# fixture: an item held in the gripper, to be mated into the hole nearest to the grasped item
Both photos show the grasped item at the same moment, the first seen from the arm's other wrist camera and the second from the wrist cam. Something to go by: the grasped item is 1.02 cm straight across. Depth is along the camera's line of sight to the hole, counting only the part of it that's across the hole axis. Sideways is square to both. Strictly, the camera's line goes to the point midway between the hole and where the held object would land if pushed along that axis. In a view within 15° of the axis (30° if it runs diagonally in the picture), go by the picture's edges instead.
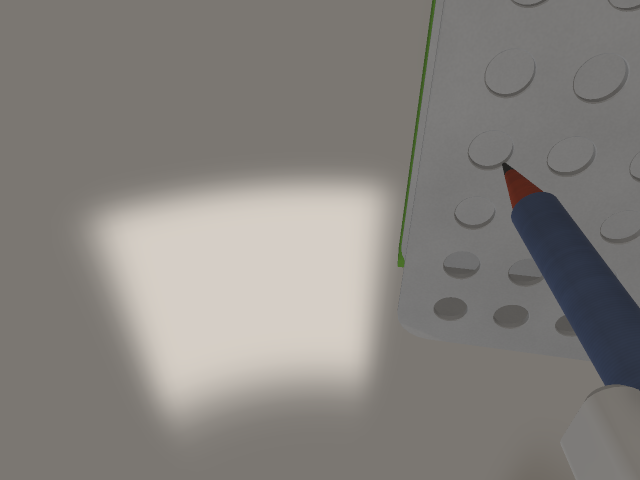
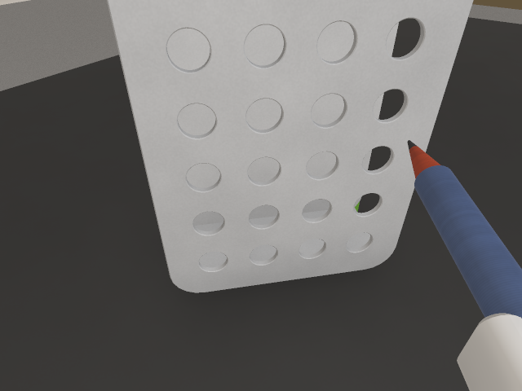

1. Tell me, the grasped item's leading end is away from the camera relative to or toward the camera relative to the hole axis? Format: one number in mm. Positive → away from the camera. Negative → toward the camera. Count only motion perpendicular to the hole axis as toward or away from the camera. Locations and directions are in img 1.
-4
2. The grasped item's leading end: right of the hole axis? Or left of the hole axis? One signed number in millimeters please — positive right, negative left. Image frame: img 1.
2
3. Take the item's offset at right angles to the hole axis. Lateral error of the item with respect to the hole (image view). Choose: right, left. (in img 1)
Right
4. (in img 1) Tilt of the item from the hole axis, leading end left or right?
Left
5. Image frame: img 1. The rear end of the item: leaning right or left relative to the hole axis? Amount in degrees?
Right, 9°
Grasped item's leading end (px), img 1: (504, 164)
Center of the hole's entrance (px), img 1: (490, 151)
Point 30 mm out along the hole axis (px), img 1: (505, 208)
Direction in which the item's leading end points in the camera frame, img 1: [0.00, -0.62, 0.79]
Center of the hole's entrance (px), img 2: (390, 106)
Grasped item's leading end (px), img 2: (408, 141)
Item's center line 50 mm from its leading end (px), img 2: (482, 260)
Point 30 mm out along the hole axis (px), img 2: (437, 151)
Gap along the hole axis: 16 mm
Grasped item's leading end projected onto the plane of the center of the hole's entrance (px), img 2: (386, 118)
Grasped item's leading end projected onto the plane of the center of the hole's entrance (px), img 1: (496, 136)
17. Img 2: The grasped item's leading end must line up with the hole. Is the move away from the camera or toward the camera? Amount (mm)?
Toward, 3 mm
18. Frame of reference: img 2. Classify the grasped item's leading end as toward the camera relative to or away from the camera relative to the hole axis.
Away
